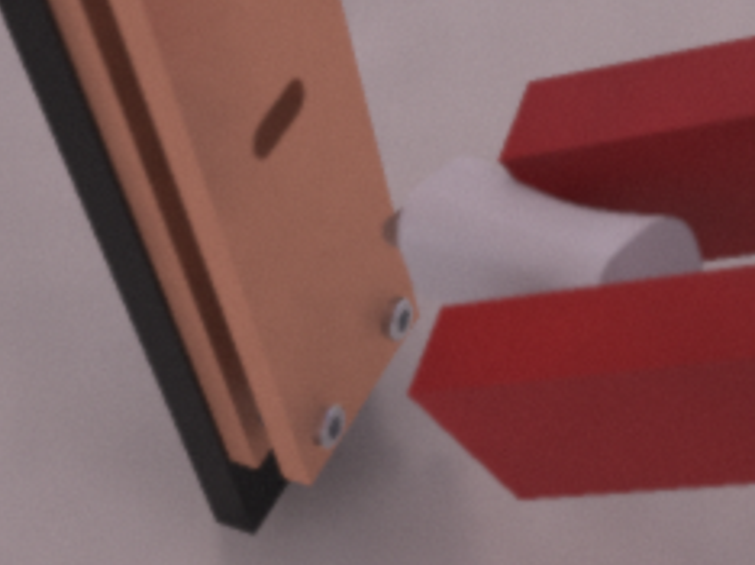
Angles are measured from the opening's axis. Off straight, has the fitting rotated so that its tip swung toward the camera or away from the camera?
Away from the camera

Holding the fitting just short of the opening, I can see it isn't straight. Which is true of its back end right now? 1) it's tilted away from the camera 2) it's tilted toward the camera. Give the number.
2

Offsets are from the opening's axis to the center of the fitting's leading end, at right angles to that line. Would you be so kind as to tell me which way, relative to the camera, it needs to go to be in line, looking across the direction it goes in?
Toward the camera

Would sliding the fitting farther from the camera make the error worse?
Yes

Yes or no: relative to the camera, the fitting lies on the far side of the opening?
Yes

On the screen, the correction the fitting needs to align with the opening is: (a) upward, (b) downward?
(a) upward

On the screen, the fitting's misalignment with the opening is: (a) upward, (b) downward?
(b) downward

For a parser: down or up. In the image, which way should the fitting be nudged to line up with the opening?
up

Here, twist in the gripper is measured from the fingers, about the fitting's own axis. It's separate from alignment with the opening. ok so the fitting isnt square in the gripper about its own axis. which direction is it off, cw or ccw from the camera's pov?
cw

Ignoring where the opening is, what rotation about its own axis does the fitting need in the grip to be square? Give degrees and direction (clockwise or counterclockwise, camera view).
17° counterclockwise

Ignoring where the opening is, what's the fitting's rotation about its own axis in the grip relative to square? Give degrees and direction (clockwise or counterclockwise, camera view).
17° clockwise
